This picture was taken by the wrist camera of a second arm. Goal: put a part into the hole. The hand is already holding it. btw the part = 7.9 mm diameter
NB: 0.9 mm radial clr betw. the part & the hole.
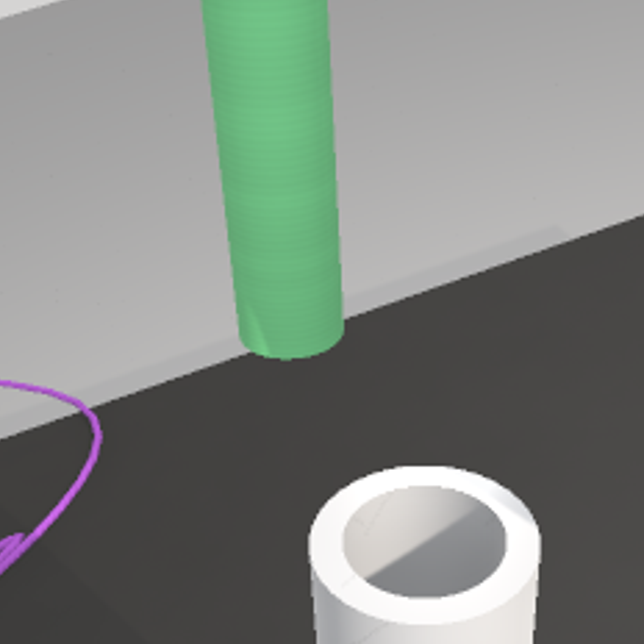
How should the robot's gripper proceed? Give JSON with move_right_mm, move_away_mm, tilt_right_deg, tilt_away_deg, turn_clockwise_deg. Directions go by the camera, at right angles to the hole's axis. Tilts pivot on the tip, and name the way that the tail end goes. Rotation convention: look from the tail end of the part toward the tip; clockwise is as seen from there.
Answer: {"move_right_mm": 8.1, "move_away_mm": -23.1, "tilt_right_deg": 0, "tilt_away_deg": 0, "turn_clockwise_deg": 0}
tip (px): (291, 330)
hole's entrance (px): (424, 538)
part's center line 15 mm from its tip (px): (276, 141)
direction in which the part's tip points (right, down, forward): [0.00, 0.82, 0.57]
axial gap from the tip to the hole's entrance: 0 mm
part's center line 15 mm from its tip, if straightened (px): (276, 141)
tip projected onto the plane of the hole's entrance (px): (292, 335)
